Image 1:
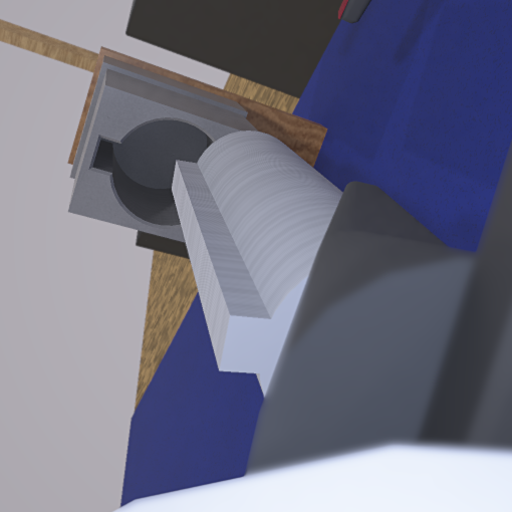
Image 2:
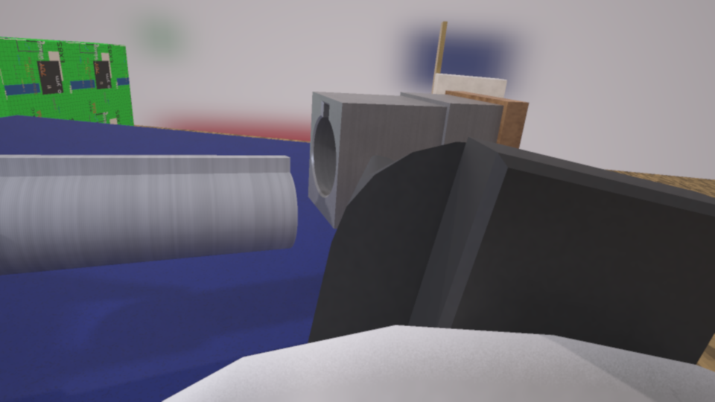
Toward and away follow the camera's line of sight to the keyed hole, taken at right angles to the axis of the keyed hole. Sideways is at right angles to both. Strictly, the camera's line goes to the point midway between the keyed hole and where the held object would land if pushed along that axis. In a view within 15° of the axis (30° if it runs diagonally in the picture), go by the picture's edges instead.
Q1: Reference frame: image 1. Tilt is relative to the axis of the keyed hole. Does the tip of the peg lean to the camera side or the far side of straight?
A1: It leans to the far side, by 1.9°.
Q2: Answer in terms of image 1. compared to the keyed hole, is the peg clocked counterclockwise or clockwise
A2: counterclockwise
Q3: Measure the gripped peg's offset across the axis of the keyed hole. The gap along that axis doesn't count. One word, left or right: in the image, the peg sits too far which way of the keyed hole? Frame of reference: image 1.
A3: right
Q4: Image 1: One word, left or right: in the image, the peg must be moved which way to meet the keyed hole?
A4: left
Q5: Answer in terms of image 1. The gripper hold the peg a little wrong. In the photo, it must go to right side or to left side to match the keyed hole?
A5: Left side
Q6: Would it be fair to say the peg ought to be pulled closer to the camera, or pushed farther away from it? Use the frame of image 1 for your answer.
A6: pulled
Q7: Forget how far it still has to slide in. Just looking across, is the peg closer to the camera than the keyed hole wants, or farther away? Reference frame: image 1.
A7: farther away
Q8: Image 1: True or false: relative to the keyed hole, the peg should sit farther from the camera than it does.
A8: False
